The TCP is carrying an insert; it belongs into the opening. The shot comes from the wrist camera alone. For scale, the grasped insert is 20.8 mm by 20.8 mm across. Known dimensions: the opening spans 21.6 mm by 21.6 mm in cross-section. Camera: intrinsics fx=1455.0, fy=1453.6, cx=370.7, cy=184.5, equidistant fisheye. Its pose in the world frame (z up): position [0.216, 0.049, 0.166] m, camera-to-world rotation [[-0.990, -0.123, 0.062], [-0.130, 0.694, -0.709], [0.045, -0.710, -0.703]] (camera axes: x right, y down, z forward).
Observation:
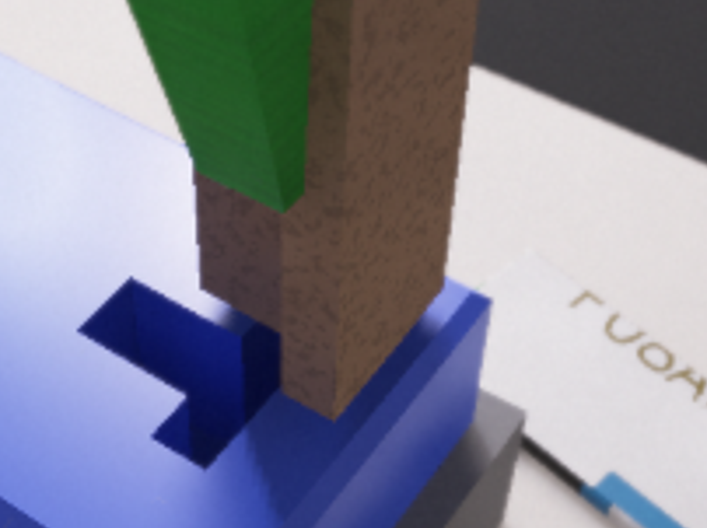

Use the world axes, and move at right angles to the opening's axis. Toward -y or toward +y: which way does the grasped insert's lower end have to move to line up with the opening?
+y

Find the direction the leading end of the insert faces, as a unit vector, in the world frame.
[0.00, 0.00, -1.00]

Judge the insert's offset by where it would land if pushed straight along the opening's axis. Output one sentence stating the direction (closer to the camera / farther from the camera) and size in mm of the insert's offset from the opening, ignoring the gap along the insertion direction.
The insert is 2.8 mm farther from the camera.

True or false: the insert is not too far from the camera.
False

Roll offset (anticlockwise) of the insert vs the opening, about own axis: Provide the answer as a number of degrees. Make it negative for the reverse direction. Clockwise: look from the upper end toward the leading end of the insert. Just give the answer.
0.0

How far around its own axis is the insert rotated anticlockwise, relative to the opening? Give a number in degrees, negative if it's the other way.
0.0

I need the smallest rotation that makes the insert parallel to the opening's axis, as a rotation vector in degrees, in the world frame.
[0, 0, 0]

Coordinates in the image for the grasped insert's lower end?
(305, 307)

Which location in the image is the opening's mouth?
(184, 349)

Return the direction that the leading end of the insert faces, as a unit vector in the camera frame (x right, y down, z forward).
[-0.04, 0.71, 0.70]

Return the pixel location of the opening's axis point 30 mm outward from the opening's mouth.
(167, 134)

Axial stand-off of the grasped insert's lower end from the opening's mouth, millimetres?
2.7 mm

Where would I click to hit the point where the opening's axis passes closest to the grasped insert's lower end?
(182, 332)

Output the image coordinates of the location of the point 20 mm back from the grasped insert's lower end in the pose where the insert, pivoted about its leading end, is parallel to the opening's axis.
(308, 168)

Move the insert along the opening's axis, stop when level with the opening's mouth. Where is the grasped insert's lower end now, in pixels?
(305, 324)
